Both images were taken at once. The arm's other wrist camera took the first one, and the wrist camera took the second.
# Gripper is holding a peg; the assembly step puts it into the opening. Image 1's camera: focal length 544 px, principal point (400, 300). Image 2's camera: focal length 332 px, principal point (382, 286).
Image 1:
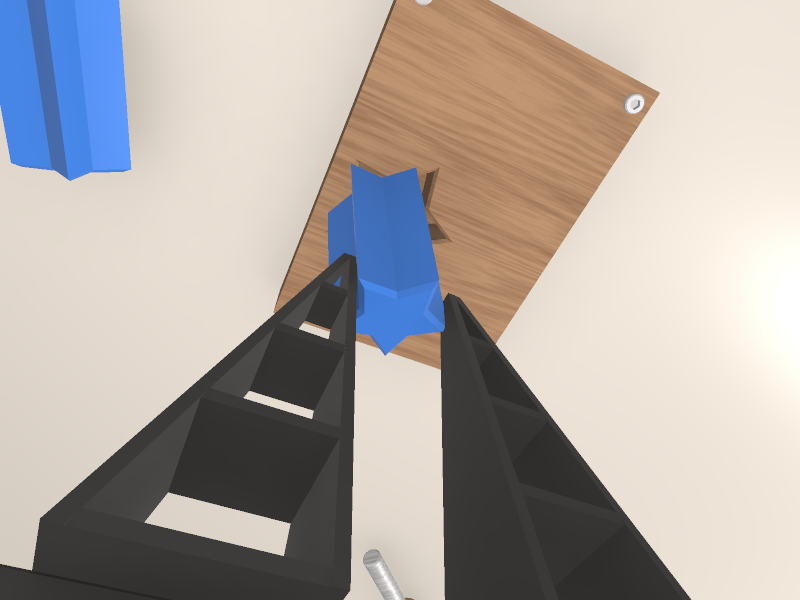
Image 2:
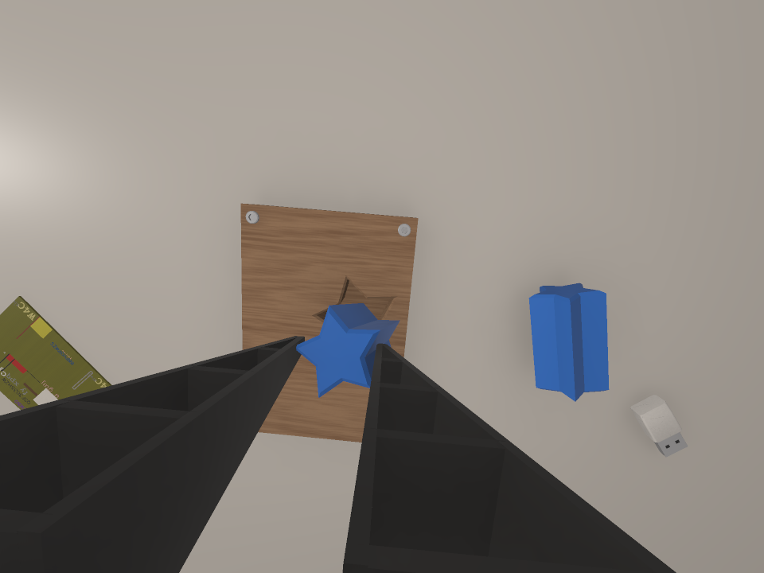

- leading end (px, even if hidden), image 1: (378, 199)
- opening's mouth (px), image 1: (391, 217)
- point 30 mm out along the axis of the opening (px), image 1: (394, 260)
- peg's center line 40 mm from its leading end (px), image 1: (390, 298)
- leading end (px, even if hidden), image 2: (370, 336)
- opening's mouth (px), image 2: (357, 319)
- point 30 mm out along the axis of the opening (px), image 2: (348, 344)
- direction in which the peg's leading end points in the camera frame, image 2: [0.19, 0.03, 0.98]
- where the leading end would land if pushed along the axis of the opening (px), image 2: (371, 332)
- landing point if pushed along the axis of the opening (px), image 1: (378, 192)
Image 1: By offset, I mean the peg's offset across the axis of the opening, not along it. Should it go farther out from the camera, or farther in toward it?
Farther out from the camera, 8.2 mm.
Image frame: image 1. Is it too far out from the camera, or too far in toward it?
Too far in toward the camera, 8.2 mm.
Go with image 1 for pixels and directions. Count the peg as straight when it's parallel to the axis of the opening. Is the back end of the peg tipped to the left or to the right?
right
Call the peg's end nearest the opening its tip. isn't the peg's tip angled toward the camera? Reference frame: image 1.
yes
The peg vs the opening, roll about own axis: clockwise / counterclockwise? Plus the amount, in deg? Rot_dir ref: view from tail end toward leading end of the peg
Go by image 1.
0 degrees
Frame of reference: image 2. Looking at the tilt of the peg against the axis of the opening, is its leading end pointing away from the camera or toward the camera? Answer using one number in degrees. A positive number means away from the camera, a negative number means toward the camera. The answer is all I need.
11
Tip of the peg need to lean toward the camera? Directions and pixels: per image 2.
Yes
